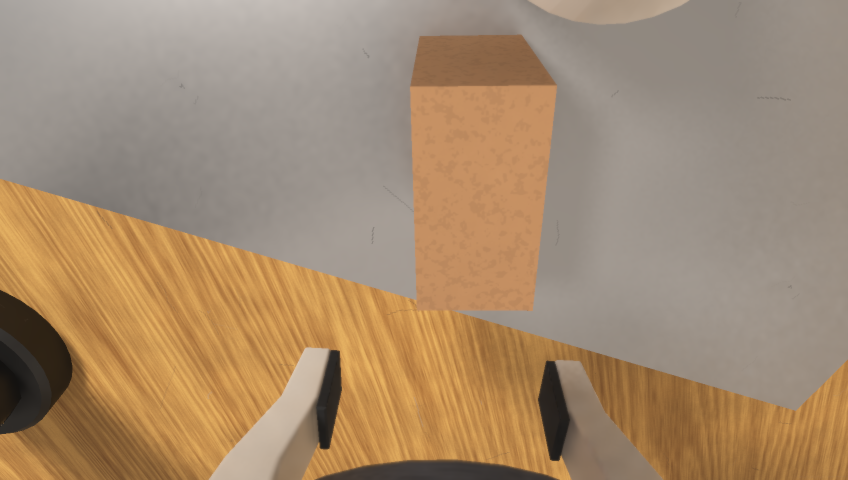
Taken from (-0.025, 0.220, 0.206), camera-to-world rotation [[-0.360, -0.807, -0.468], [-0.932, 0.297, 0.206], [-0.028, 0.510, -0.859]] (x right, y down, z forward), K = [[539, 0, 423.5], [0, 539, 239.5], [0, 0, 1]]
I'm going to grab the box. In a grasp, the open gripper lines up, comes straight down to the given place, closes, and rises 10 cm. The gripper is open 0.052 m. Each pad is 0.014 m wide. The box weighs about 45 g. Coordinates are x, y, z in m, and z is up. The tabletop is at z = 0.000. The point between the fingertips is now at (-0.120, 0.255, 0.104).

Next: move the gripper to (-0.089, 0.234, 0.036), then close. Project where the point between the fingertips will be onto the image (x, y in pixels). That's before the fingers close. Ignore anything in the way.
(468, 147)

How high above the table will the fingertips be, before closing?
0.036 m

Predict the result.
It's held firmly, and lifts cleanly.
